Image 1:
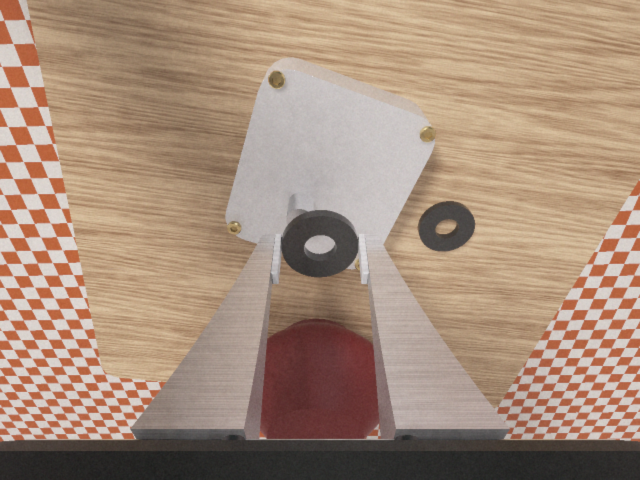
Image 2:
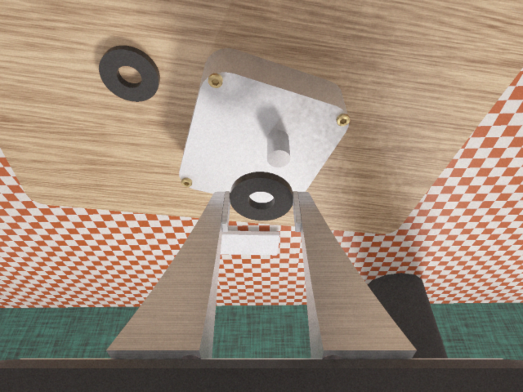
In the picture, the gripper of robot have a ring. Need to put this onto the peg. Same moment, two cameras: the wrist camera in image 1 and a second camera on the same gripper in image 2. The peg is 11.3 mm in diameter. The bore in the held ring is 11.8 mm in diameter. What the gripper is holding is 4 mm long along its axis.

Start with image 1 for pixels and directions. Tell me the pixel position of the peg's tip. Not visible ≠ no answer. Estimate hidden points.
(299, 220)
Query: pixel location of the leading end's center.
(319, 241)
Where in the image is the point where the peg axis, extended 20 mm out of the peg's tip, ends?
(297, 248)
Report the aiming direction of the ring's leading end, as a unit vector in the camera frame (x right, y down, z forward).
[-0.04, -0.59, 0.80]
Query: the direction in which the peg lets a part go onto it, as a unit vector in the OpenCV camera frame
[0.00, -0.56, 0.83]
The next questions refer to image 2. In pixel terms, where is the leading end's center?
(261, 193)
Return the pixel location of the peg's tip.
(278, 159)
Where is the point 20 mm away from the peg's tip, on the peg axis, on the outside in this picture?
(280, 190)
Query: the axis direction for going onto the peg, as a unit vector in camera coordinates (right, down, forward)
[0.00, -0.76, 0.65]
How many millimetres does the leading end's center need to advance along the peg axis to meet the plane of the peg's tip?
19.5 mm
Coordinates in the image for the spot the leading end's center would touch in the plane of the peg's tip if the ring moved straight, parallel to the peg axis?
(261, 163)
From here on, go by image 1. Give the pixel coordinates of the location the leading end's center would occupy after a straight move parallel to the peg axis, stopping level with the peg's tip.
(319, 214)
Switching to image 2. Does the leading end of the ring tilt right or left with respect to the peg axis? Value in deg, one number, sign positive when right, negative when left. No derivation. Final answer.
2
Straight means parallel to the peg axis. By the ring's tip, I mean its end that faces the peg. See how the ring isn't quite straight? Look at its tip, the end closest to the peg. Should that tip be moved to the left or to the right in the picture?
Left
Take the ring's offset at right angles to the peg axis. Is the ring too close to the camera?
No.
